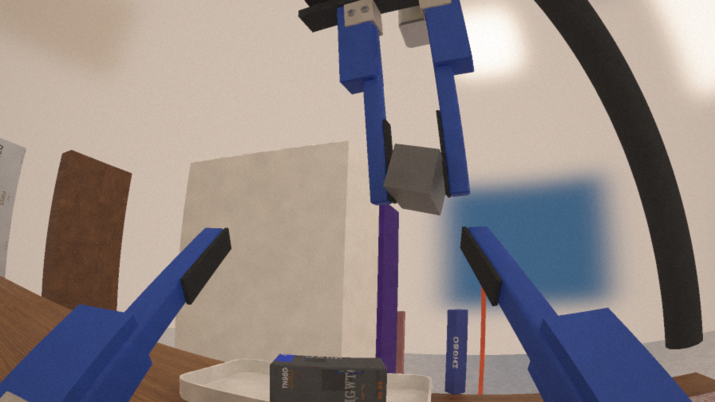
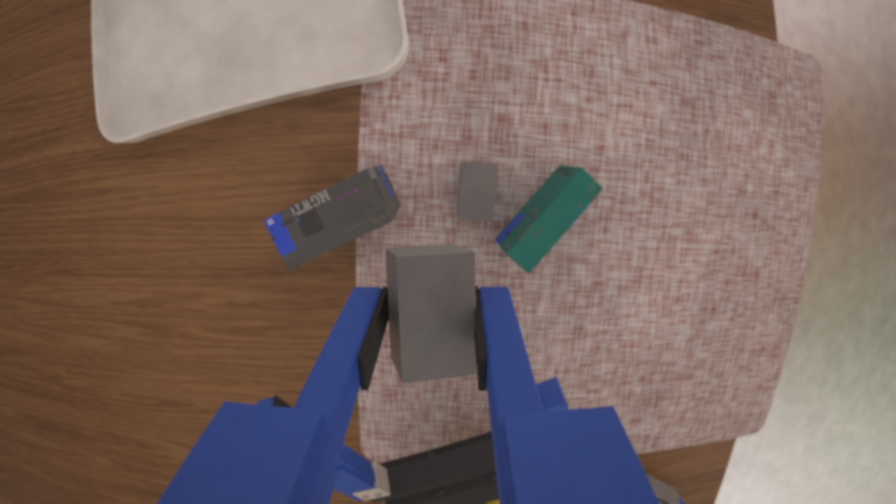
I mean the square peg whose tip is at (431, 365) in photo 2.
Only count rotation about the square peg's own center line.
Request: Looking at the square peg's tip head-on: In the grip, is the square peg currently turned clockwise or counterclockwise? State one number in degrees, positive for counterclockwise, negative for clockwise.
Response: -16
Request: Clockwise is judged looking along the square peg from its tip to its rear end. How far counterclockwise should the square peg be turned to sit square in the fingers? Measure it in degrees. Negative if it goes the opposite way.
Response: 16
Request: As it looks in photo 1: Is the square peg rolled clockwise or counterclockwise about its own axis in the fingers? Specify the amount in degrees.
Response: 16° clockwise
